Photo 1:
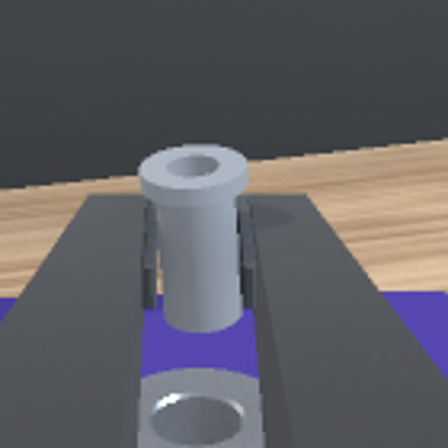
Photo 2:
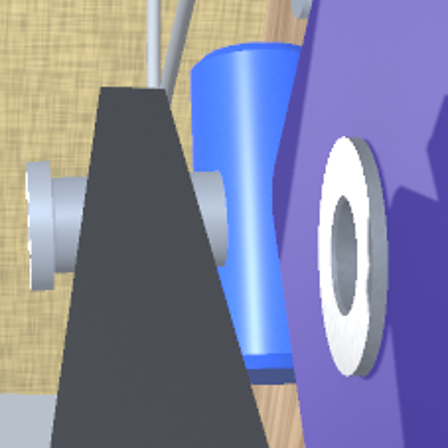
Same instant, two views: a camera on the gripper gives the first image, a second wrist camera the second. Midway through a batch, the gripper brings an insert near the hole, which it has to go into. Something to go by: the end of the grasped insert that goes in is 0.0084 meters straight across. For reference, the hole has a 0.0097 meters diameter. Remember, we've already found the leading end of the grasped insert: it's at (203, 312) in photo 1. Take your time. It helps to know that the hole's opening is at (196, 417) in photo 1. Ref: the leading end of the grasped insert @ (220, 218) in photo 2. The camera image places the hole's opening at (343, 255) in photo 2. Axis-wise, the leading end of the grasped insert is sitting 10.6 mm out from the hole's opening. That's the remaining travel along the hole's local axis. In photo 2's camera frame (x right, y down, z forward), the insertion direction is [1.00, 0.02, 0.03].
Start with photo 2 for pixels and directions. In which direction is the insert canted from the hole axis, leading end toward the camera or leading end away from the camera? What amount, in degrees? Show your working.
If it were straight, the insert would be seen about 81° from end-on
It's seen about 83° from end-on
Its rear end leans 83 - 81 = 2° away from the camera, so its leading end points toward the camera
So: Toward, 2°
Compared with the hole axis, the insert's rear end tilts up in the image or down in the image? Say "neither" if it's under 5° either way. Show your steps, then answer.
Leading end at (220, 218)
10 mm back along its center line: (108, 223)
If it were straight, that would be at (108, 217)
The difference has a component of 5.8 px down in the image
At about 11.39 px/mm, that's 5.8 / 11.39 = 0.5 mm
Its rear end leans asin(0.5 / 10) = 3° that way, so its leading end points up in the image
So: neither
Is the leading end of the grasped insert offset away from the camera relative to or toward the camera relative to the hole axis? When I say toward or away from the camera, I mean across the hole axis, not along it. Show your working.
Photo 2: leading end at (220, 218), hole at (343, 255)
Photo 1: leading end at (203, 312), hole at (196, 417)
Let g be the gap along the axis, d the offset away from photo 2's camera, and s the offset downward in photo 2
s ≈ -3.1 mm
In photo 2 it looks 10.6 mm out along the axis: 0.98 g + 0.22 d = 10.6
In photo 1 it looks 0.9 mm across the axis (right is positive): -0.81 d - 0.59 s = 0.9
Solving: g = 10.6 mm, d = 1.1 mm
So: Away
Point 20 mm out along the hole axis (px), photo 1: (193, 244)
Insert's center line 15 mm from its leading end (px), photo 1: (194, 183)
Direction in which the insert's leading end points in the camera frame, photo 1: [0.06, 0.97, 0.25]
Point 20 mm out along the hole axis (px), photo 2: (116, 253)
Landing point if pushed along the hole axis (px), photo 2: (340, 220)
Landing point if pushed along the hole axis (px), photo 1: (204, 401)
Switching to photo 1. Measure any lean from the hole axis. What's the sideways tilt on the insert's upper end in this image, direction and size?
Left, 3°
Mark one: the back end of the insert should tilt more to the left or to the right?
right
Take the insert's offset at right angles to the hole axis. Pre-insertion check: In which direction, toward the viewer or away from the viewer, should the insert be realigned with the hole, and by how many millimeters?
Toward the viewer, 3.2 mm
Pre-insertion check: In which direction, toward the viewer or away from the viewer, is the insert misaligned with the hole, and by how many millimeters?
Away from the viewer, 3.2 mm
